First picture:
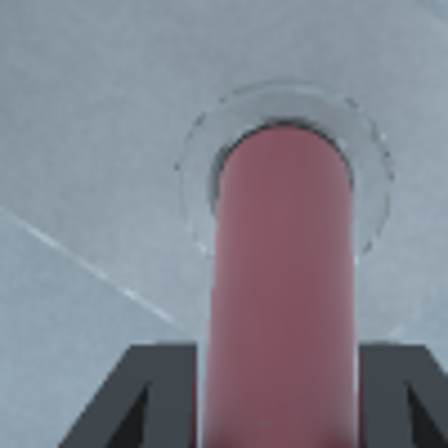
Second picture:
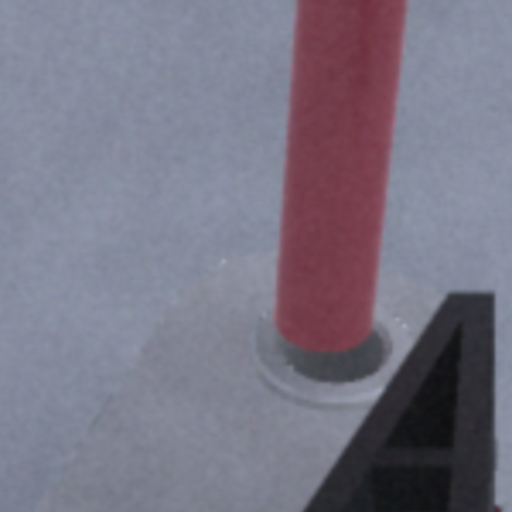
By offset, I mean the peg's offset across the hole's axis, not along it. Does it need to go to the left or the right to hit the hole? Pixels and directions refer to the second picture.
right
